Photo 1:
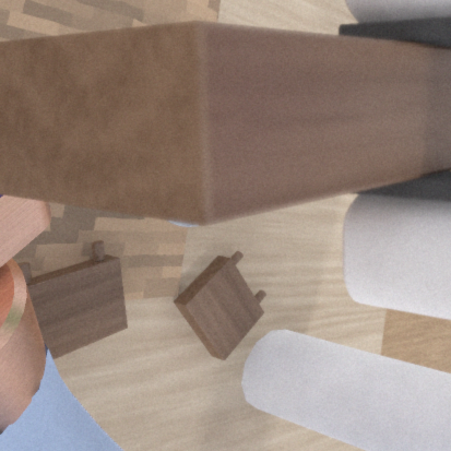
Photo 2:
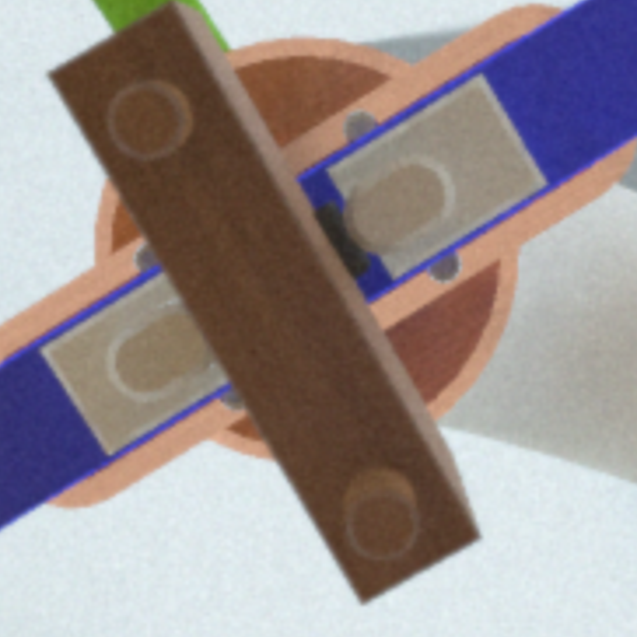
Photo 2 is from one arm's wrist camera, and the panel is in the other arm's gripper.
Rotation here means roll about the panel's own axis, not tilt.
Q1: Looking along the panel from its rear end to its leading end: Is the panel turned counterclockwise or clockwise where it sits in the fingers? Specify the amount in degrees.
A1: Counterclockwise, 2°
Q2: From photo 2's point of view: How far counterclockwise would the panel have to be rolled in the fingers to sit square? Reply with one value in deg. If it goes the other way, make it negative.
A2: 2
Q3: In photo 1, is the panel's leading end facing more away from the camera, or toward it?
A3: Away
